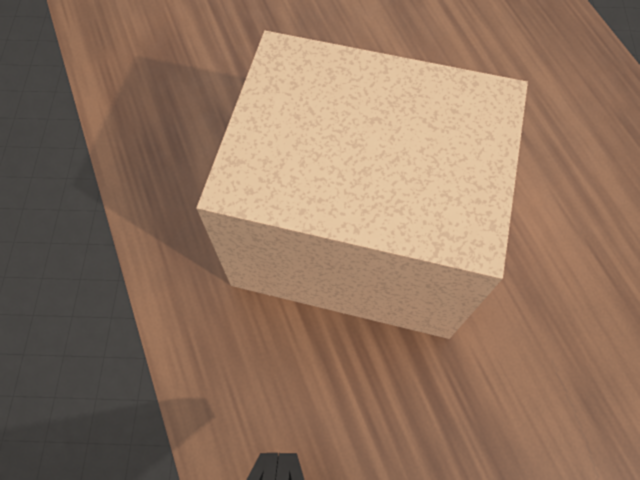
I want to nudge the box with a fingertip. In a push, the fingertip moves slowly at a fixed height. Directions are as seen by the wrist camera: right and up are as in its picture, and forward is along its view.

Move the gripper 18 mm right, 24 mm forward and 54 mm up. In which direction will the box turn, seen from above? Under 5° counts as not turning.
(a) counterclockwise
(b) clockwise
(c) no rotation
c

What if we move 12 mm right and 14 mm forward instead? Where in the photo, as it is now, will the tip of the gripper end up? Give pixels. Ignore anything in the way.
(329, 439)

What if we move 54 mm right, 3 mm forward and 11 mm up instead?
(498, 409)
